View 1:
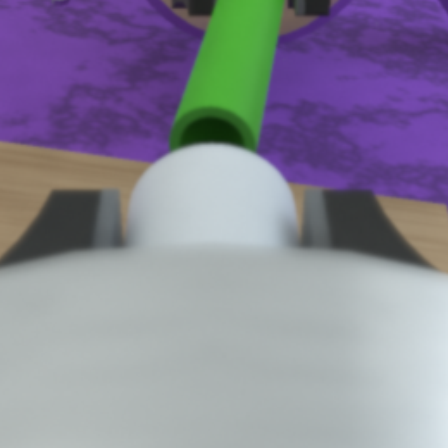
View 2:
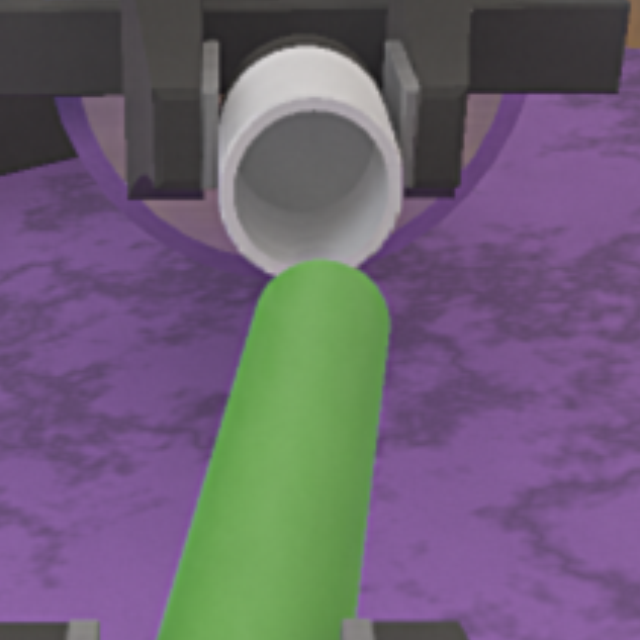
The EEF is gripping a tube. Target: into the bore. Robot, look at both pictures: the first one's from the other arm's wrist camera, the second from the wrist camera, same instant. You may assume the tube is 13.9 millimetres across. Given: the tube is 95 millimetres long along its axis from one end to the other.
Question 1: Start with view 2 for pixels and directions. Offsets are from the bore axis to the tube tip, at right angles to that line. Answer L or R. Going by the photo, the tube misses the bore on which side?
L
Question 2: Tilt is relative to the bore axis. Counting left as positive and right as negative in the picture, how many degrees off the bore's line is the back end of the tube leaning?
7°
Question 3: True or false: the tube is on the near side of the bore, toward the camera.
False
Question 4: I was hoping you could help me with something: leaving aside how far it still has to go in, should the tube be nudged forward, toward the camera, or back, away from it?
forward
